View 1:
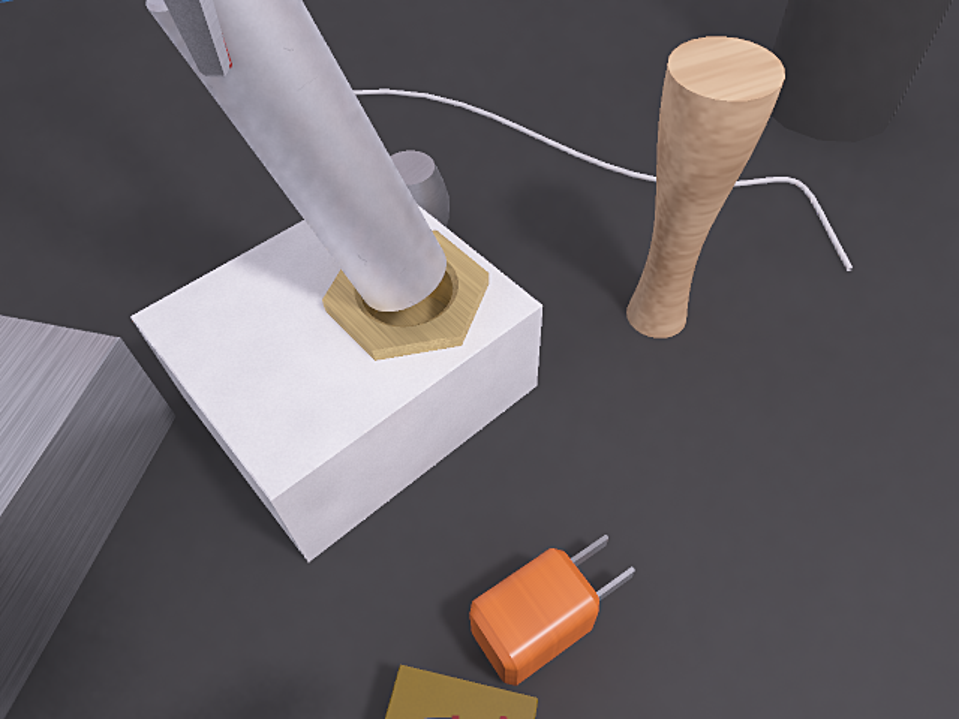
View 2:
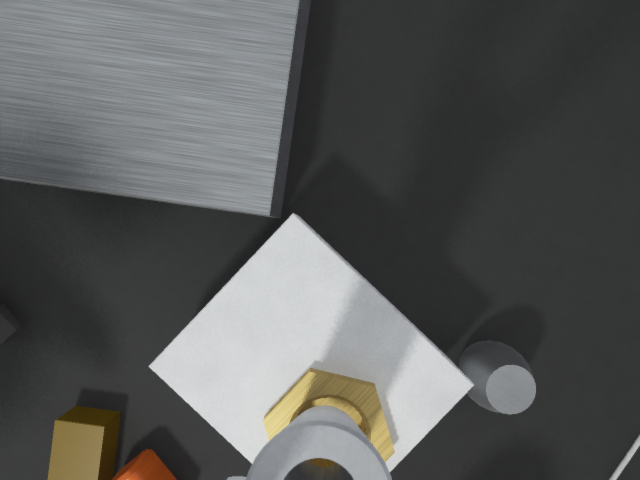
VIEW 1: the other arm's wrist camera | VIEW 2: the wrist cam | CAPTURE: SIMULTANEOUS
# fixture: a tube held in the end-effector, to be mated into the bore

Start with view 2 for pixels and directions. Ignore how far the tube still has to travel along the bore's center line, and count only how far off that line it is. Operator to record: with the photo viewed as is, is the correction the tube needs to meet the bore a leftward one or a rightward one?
Rightward
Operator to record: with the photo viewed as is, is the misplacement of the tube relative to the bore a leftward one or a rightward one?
Leftward
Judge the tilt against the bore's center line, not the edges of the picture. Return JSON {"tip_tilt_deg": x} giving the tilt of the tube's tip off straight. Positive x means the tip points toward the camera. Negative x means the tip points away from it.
{"tip_tilt_deg": -19}
